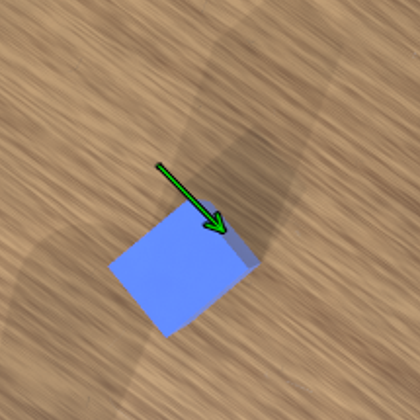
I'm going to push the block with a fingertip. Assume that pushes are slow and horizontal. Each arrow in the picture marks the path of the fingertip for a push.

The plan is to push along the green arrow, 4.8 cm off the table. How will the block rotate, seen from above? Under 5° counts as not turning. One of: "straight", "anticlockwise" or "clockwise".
clockwise
